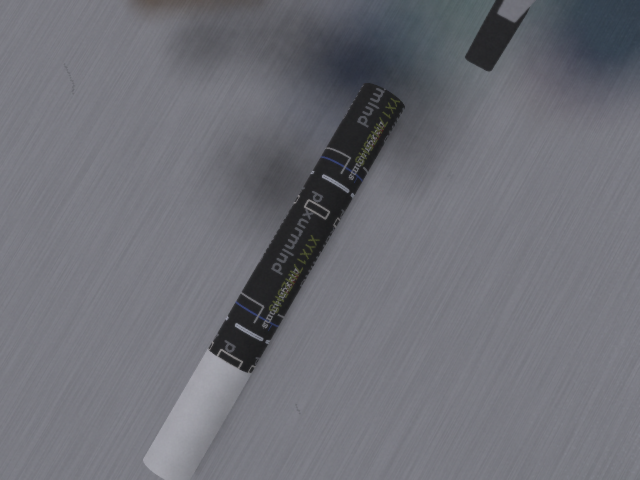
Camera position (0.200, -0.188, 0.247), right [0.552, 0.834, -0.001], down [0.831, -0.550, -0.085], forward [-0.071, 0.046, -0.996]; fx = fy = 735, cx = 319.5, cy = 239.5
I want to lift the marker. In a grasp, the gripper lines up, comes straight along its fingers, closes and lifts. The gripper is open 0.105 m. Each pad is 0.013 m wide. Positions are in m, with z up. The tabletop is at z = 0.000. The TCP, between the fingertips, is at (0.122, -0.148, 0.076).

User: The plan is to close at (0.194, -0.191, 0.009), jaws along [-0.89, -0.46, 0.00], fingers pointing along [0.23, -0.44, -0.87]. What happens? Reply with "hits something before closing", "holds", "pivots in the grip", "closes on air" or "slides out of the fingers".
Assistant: holds
